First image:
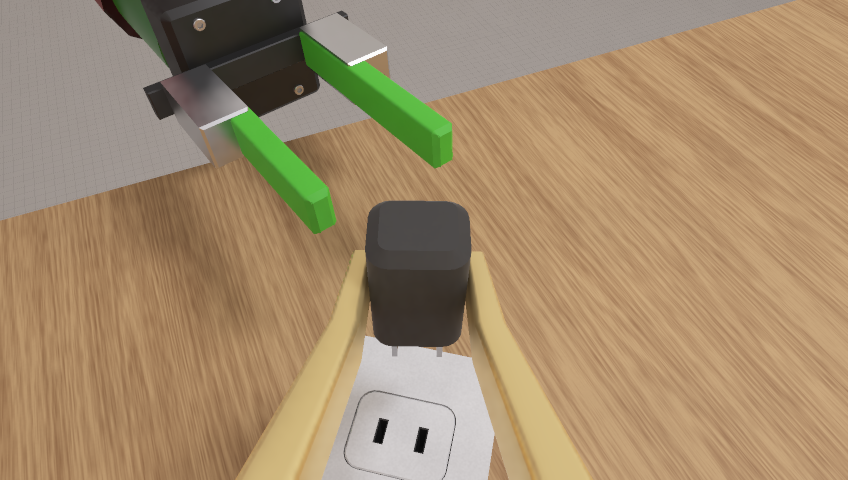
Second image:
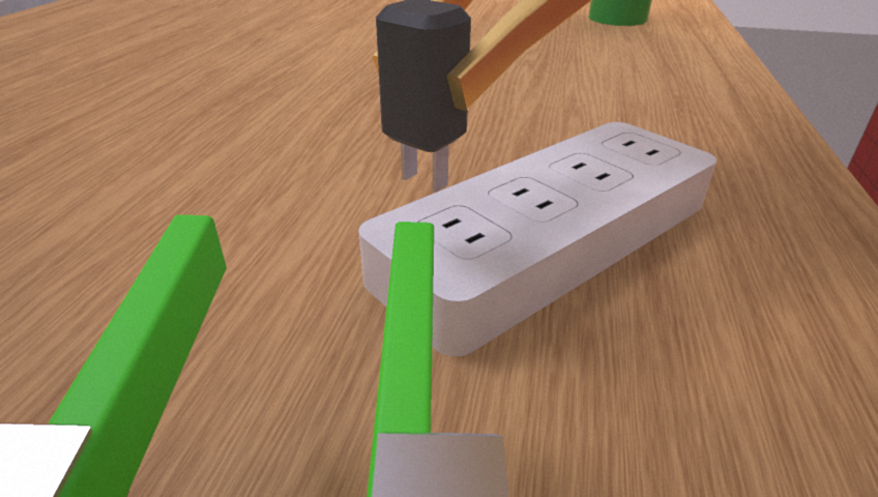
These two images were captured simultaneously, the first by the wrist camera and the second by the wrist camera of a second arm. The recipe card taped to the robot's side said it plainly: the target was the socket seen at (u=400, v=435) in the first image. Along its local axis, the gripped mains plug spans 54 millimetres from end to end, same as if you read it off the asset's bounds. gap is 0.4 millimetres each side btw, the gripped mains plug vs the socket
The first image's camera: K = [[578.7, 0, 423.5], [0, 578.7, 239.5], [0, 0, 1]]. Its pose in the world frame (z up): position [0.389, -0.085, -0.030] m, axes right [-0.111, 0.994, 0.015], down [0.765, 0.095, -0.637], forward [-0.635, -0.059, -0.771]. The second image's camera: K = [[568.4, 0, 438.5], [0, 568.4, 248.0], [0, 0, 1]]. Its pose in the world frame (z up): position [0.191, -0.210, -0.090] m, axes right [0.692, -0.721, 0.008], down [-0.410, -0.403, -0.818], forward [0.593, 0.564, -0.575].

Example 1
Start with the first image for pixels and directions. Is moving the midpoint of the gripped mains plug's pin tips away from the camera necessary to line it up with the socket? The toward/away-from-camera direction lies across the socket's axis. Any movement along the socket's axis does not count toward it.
No
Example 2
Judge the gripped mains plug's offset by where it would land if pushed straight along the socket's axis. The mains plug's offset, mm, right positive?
5 mm
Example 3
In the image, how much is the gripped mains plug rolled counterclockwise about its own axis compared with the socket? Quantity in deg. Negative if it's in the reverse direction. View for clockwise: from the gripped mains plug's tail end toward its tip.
12
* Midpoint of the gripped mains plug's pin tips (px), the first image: x=417, y=347
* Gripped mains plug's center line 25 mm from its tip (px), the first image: x=417, y=299
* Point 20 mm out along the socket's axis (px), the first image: x=399, y=408
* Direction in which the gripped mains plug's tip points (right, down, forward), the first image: [-0.02, 0.64, 0.77]
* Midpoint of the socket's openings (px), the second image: x=463, y=230
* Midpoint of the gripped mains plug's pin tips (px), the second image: x=424, y=183
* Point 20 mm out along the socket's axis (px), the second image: x=464, y=182
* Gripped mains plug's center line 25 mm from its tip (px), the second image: x=424, y=109
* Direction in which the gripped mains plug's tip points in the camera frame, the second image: [-0.01, 0.82, 0.57]
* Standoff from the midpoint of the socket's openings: 25 mm
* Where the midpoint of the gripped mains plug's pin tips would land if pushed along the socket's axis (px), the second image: x=425, y=246
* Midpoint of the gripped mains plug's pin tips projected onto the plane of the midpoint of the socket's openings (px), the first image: x=416, y=385
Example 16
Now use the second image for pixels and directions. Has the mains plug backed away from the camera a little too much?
No
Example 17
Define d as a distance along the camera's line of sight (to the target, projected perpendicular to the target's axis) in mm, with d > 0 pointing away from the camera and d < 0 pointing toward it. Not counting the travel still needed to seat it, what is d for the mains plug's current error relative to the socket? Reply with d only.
-10
